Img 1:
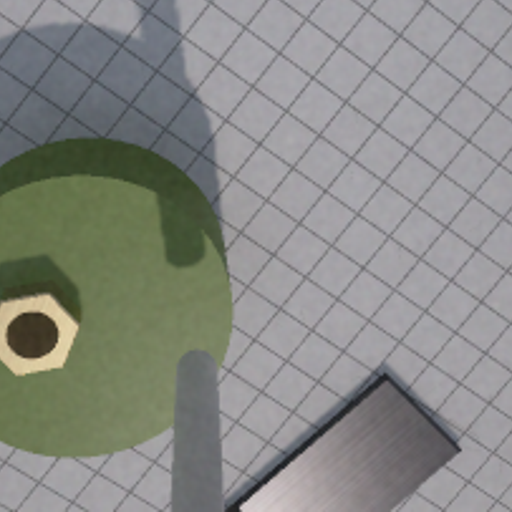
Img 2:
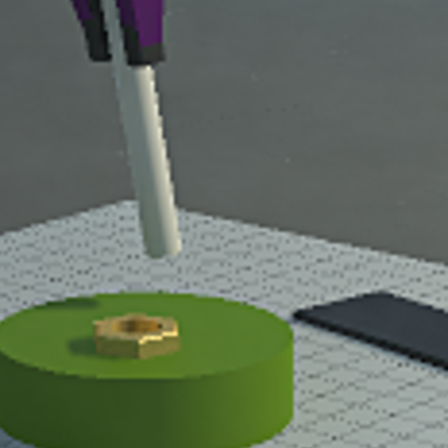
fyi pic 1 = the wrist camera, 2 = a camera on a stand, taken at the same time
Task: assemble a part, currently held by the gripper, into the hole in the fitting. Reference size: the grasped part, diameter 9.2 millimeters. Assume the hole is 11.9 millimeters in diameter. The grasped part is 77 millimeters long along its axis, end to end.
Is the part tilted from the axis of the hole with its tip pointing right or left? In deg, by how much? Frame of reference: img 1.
right, 3 degrees

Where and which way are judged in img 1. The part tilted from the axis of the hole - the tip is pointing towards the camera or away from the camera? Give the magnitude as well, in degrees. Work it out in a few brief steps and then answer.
If it were straight, the part would be seen about 40° from end-on
It's seen about 32° from end-on
Its tail end leans 40 - 32 = 8° towards the camera, so its tip points away from the camera
Answer: away, 8 degrees

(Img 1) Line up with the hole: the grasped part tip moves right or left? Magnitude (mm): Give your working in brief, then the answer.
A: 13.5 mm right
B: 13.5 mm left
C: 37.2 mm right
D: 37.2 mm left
Tip at (197, 370), hole at (32, 335)
Gap along the axis ≈ 8.2 mm
Pushed straight in, it lands at (195, 343)
Its miss has a component of 163.2 px right
Scale that way ≈ 4.39 px/mm
Offset = 163.2 / 4.39 = 37.2 mm
Answer: D

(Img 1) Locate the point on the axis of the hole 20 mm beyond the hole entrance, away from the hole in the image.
(14, 407)

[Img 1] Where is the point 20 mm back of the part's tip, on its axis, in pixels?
(197, 435)

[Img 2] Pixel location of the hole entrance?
(136, 326)

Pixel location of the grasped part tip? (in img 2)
(163, 252)

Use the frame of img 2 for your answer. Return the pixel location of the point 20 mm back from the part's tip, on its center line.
(150, 175)

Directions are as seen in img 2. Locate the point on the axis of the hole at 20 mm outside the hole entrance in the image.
(135, 243)

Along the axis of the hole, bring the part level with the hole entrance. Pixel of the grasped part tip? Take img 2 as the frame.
(164, 284)
